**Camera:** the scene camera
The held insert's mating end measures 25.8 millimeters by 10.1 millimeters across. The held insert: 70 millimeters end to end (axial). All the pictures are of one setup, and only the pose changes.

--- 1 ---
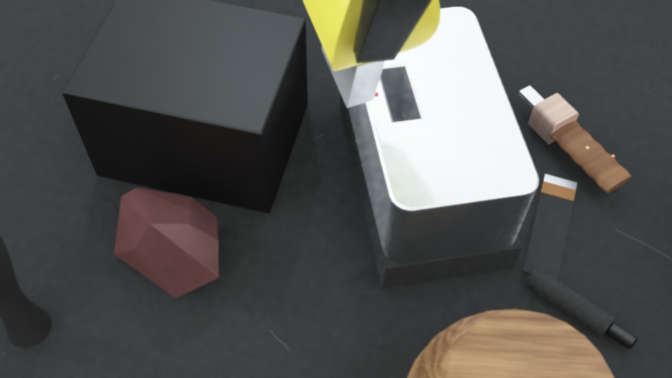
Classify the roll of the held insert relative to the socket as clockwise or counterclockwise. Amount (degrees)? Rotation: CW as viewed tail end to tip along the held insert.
Counterclockwise, 11.7 degrees
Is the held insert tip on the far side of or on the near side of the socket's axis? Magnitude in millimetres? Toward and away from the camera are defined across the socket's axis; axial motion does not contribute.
Near side, 2 mm
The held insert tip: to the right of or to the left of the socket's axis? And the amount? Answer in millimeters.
Left, 20 mm
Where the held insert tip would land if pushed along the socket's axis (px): (346, 91)

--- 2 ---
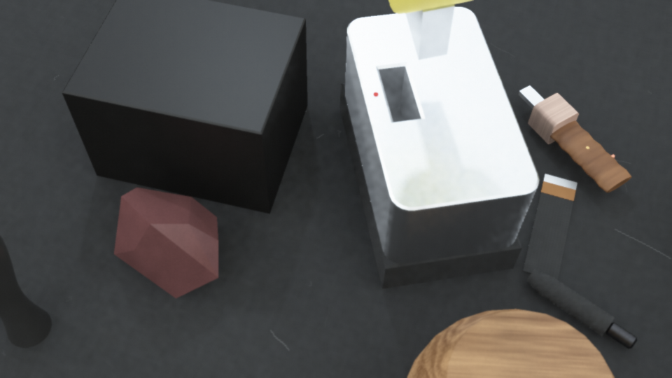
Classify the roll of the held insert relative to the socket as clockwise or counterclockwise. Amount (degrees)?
Counterclockwise, 0.8 degrees
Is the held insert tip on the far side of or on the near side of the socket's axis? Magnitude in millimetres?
Far side, 8 mm
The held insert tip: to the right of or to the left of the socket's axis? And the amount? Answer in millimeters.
Right, 5 mm
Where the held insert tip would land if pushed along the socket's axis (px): (416, 78)

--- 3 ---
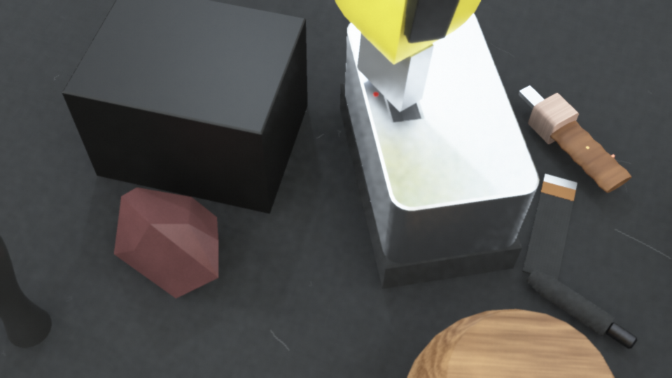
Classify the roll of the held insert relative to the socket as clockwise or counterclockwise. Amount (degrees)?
Counterclockwise, 26.7 degrees
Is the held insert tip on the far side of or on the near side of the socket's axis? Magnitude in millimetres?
Near side, 1 mm
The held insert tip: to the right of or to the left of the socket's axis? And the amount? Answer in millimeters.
Left, 4 mm
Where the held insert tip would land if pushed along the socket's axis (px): (388, 92)

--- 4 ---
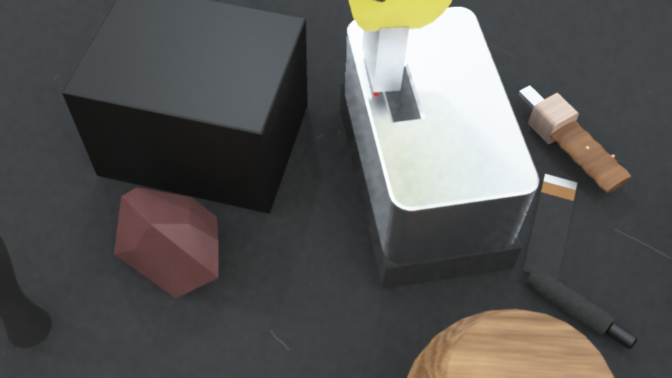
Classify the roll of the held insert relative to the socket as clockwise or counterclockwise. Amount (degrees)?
Clockwise, 2.4 degrees
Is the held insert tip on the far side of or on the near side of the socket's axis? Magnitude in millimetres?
Far side, 6 mm
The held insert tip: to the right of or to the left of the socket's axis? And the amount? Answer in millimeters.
Left, 8 mm
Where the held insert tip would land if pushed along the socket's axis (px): (379, 76)

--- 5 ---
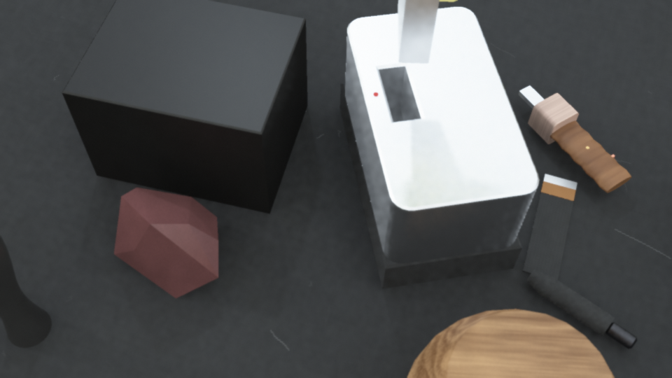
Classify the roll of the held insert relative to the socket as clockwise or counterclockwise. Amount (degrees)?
Clockwise, 12.3 degrees
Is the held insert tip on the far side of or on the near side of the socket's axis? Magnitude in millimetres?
0 mm
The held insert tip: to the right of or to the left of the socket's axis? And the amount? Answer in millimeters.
Right, 2 mm
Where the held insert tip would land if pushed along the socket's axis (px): (404, 92)

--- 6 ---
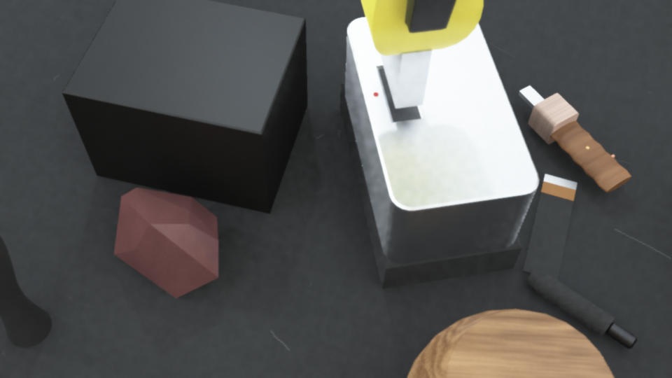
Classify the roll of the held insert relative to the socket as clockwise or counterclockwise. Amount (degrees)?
0.0 degrees
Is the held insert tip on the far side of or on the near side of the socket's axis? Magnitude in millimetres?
0 mm
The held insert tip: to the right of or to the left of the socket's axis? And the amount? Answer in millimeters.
0 mm
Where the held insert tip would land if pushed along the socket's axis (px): (399, 91)
